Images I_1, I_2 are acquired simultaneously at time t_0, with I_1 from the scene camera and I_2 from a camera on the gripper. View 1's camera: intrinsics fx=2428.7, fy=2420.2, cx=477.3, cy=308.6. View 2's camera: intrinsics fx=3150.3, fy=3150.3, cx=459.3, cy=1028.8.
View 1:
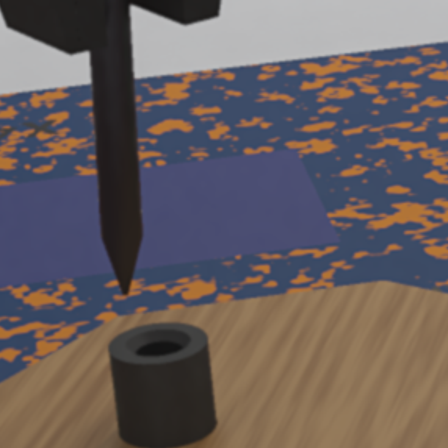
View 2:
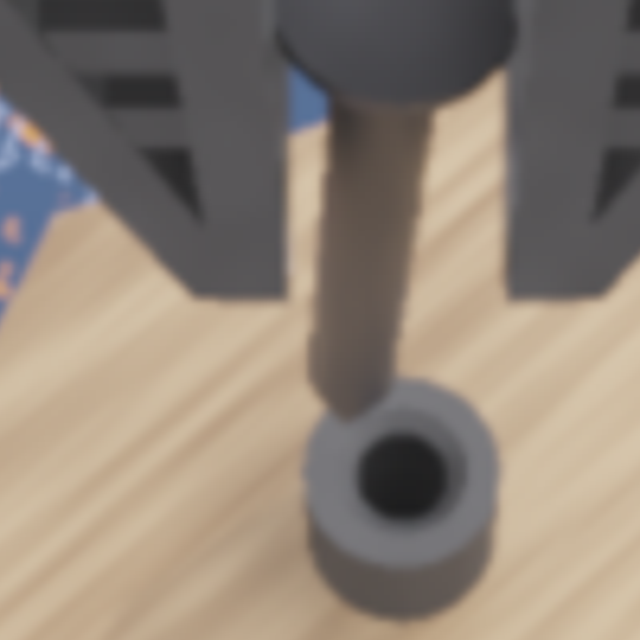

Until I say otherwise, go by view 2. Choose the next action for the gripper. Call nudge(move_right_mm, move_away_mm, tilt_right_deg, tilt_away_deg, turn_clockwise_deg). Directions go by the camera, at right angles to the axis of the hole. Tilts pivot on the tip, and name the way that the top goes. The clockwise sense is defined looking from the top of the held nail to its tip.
nudge(2.8, -0.6, -3, 0, 0)
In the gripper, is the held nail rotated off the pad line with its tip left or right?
left
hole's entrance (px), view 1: (158, 342)
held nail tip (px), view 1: (125, 294)
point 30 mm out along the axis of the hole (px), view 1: (126, 65)
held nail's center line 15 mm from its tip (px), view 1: (117, 154)
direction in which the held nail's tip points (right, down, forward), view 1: [0.00, 0.93, 0.37]
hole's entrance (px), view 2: (401, 470)
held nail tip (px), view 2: (345, 418)
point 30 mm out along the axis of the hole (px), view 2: (400, 228)
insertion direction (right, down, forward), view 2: [-0.02, 0.16, 0.99]
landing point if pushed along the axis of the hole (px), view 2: (347, 461)
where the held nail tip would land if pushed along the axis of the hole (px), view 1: (132, 349)
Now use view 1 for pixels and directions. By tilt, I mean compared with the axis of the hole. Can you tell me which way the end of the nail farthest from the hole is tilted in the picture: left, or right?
Right
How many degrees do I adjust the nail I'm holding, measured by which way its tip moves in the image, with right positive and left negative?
3°
